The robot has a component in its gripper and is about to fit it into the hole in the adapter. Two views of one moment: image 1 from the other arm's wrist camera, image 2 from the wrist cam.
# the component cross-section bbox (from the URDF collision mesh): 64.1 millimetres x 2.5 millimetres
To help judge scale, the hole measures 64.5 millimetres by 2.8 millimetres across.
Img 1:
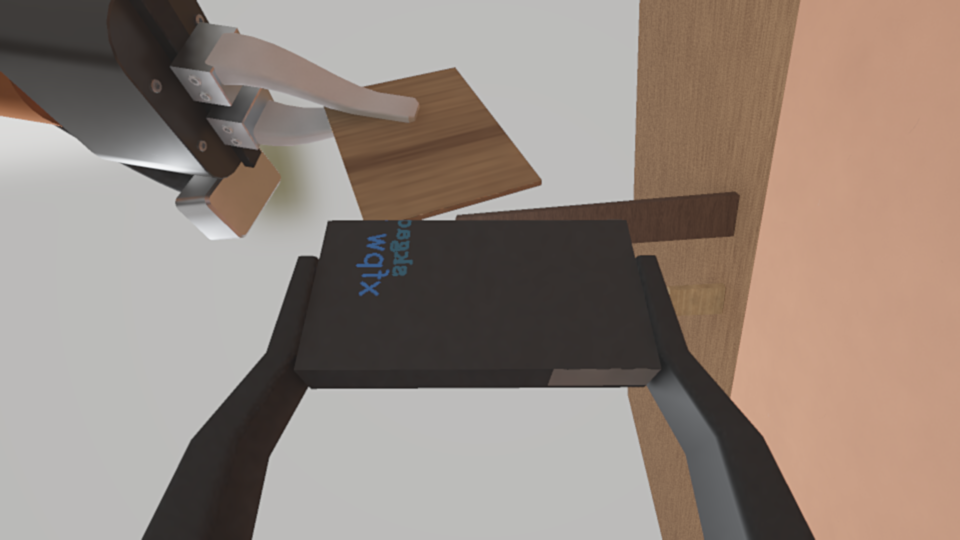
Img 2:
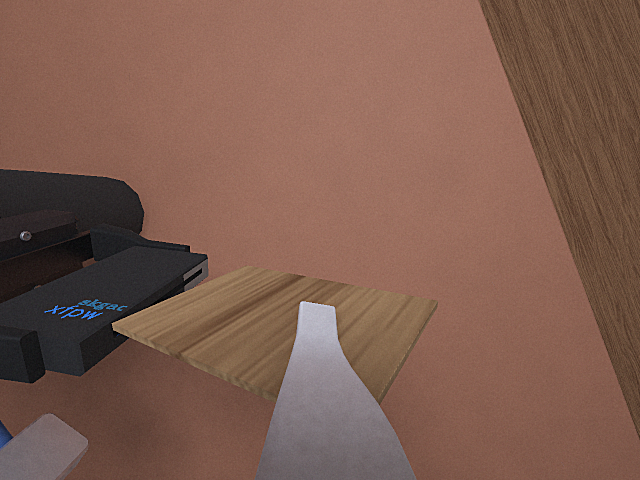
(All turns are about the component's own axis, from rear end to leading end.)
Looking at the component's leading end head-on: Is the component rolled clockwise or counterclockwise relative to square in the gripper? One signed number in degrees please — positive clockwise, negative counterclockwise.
3
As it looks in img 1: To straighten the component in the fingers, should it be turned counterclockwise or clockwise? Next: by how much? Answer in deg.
Counterclockwise, 3°
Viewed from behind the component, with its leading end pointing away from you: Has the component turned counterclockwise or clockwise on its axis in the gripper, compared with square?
Counterclockwise
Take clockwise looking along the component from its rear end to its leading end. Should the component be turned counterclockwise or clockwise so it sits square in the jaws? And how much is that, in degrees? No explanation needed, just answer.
Clockwise, 3°
